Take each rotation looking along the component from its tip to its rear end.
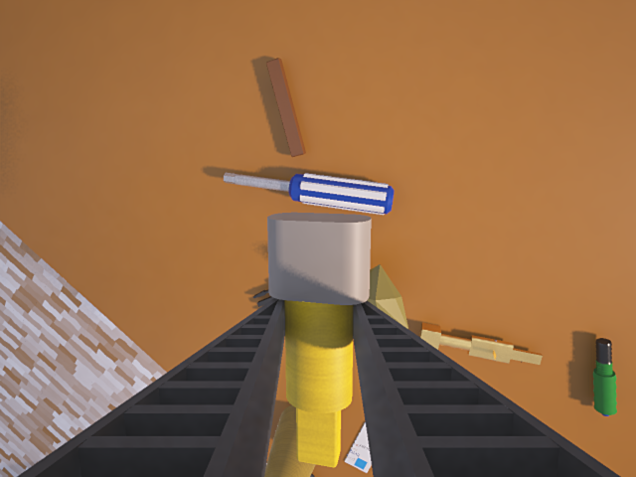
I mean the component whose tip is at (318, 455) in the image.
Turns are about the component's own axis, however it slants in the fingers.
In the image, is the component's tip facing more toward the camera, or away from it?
away
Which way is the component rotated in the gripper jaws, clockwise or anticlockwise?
anticlockwise
